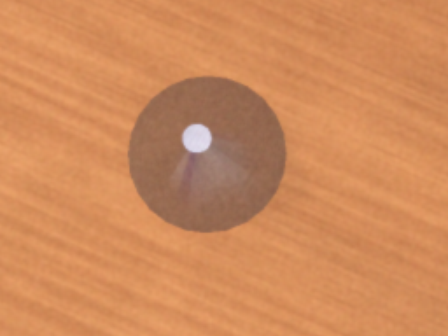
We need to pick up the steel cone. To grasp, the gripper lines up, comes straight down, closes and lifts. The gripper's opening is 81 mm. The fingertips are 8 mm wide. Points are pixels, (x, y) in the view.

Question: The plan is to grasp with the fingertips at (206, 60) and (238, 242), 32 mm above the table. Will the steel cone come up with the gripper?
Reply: No.
